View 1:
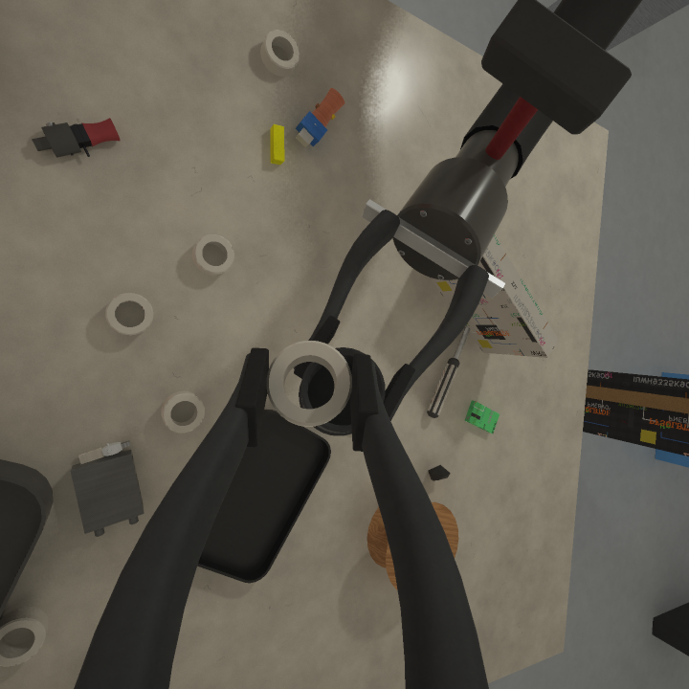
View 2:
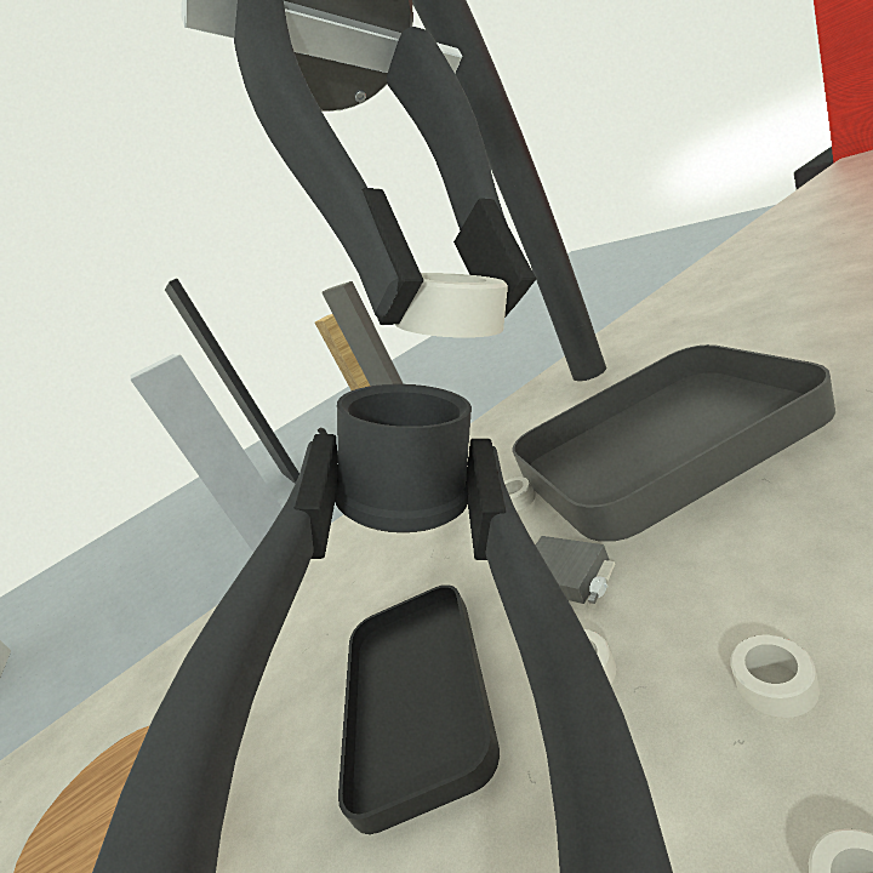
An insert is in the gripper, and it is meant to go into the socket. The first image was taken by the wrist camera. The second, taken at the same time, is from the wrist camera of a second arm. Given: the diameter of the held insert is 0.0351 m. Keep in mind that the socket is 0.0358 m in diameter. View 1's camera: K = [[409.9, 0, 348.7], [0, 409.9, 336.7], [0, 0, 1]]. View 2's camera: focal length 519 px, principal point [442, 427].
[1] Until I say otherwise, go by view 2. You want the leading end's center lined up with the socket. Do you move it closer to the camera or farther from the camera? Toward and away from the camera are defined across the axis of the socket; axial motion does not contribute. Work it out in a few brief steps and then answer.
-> Leading end at [449, 326], socket at [404, 403]
Gap along the axis ≈ 23.3 mm
Pushed straight in, it lands at [445, 394]
Its miss has a component of 10.7 px farther from the camera
Scale that way ≈ 0.96 px/mm
Offset = 10.7 / 0.96 = 11.1 mm
Answer: Closer

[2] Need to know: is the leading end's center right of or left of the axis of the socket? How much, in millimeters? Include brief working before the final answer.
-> Leading end at [449, 326], socket at [404, 403]
Gap along the axis ≈ 23.3 mm
Pushed straight in, it lands at [445, 394]
Its miss has a component of 39.7 px right
Scale that way ≈ 3.03 px/mm
Offset = 39.7 / 3.03 = 13.1 mm
Answer: Right, 13.1 mm
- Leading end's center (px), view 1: [309, 386]
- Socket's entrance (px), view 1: [343, 388]
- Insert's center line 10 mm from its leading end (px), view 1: [309, 383]
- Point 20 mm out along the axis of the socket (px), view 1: [347, 383]
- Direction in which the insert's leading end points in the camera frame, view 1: [-0.10, 0.24, 0.97]
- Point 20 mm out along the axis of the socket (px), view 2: [406, 341]
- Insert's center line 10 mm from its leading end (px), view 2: [450, 294]
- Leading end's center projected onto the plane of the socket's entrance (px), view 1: [309, 392]

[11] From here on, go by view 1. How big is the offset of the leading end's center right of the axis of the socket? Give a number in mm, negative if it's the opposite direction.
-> -17.1

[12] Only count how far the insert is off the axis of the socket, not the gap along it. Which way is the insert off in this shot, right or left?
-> It's off to the left.
